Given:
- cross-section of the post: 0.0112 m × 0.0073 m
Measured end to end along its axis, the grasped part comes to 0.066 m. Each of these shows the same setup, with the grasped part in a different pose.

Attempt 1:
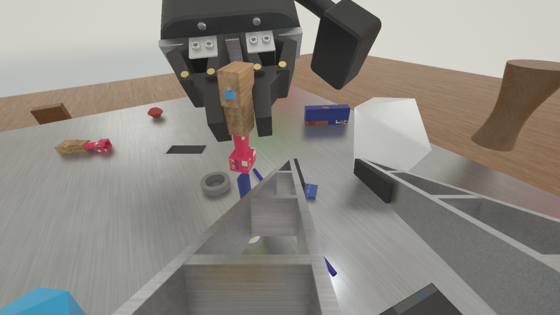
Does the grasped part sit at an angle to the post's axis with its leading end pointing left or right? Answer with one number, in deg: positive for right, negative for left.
-4
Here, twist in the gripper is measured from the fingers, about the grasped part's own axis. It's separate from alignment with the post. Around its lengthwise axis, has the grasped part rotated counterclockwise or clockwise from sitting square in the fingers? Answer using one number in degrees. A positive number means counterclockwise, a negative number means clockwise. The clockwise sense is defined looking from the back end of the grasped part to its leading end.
-21
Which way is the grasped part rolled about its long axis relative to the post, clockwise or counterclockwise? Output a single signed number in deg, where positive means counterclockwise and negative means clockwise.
+2
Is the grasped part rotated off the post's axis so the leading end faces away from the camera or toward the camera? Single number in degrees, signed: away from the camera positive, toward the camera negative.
+2
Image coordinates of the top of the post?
[243, 177]
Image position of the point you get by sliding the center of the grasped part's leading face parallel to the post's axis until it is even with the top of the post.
[244, 174]

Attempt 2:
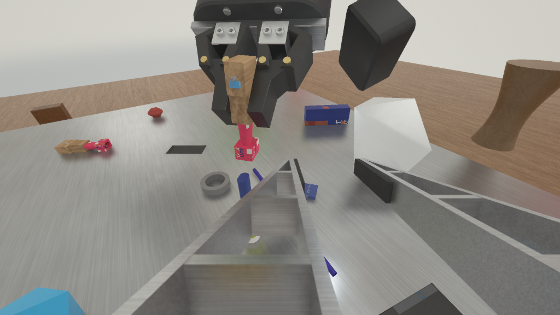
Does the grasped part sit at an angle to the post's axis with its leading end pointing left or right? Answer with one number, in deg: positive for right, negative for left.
-3
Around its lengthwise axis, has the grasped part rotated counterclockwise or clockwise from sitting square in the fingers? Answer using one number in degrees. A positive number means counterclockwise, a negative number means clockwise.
0
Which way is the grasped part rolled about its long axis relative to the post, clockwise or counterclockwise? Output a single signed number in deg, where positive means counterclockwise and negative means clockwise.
+3
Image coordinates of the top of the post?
[243, 177]
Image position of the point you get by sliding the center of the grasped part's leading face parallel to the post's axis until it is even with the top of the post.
[249, 165]
